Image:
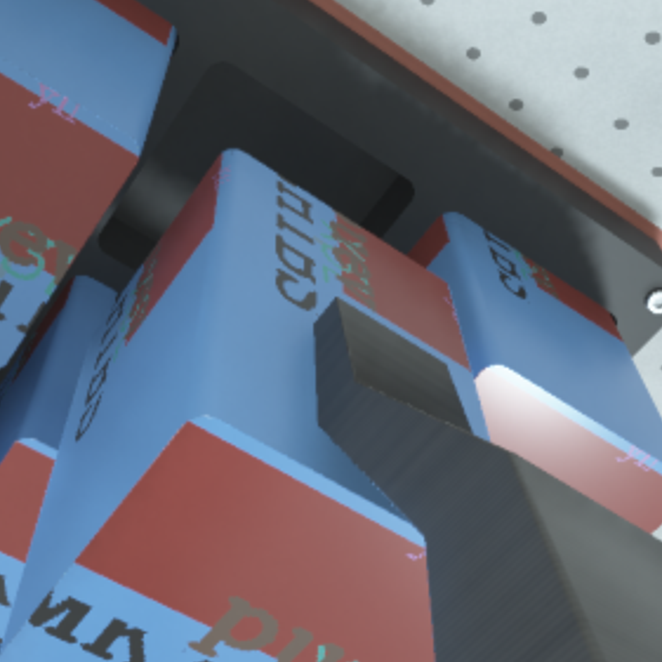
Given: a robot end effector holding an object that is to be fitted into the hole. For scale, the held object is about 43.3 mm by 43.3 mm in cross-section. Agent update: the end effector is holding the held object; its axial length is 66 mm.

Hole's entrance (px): [254, 217]
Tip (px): [267, 318]
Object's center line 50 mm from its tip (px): [262, 529]
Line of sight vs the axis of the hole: 25°
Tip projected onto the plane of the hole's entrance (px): [270, 226]

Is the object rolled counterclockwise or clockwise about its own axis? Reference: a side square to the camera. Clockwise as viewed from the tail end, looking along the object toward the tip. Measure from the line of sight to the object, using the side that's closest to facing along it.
Clockwise

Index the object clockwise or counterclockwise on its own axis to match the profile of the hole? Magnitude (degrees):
Counterclockwise, 1°

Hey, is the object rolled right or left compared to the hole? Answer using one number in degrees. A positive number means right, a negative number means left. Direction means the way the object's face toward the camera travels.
+1

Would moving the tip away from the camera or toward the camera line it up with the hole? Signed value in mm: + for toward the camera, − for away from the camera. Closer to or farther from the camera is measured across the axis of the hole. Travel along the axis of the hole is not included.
+1.6

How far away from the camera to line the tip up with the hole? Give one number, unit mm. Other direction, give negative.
-1.6
